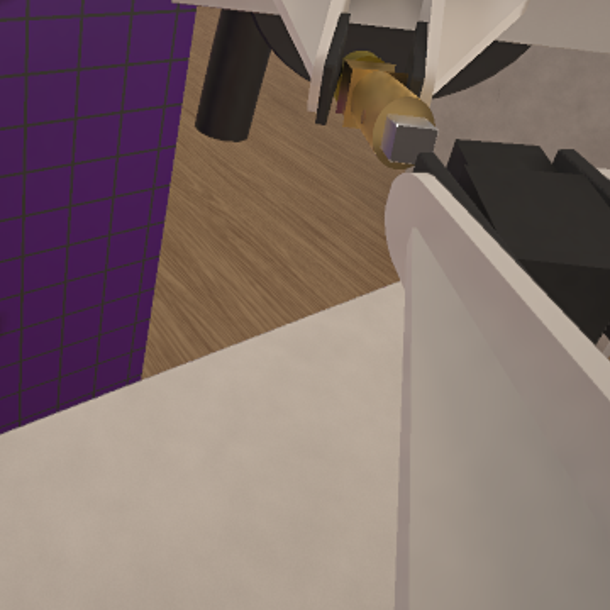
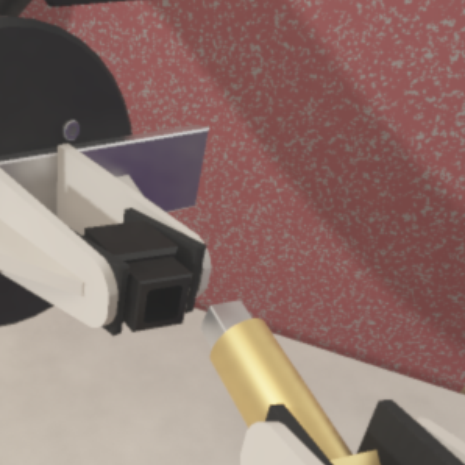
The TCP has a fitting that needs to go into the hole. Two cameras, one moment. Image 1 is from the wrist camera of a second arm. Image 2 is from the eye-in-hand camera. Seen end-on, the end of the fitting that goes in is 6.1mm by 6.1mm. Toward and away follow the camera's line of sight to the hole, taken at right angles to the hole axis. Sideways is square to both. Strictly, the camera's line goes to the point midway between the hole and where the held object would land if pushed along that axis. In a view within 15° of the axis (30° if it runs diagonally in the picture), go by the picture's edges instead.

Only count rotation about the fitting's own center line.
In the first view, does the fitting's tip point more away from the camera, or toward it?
Toward
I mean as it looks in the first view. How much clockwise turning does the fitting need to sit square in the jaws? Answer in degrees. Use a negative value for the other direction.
+1
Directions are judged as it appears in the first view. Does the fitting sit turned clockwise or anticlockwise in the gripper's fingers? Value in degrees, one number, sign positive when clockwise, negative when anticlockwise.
-1
